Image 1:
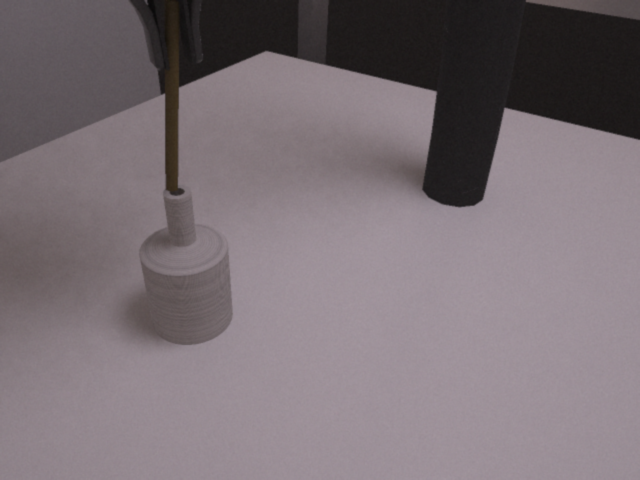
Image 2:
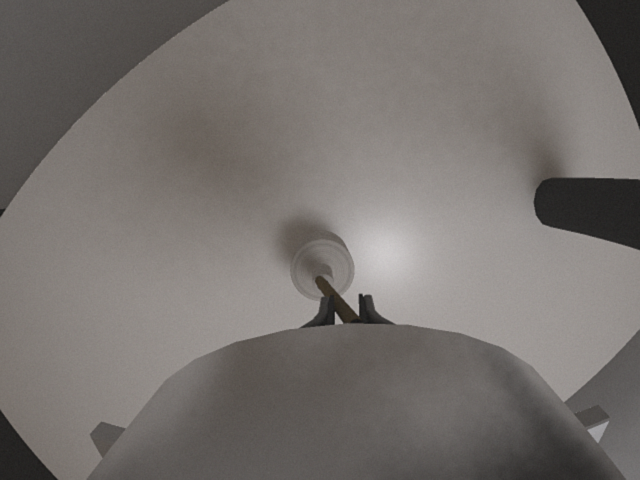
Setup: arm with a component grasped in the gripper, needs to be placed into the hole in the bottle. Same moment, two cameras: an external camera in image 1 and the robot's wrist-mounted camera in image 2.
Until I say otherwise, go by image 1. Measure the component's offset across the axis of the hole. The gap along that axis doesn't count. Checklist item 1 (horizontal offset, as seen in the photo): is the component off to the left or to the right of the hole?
Left
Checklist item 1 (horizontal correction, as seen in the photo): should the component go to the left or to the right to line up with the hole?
Right
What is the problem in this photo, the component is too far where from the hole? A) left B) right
A
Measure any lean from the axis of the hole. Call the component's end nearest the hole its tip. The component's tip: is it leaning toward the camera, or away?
toward
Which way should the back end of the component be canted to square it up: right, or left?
It should be canted left.
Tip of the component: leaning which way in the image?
Left
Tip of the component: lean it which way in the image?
Right
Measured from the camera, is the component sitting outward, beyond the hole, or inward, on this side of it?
Outward
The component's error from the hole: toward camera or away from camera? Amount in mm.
Away from camera, 2.5 mm.
